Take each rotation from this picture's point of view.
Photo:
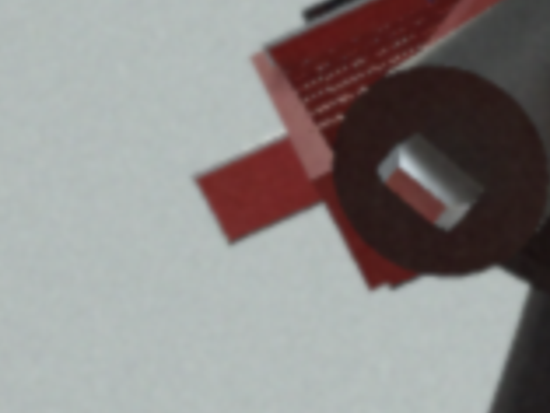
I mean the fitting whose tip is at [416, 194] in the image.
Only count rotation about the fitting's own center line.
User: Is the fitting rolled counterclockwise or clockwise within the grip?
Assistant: Counterclockwise
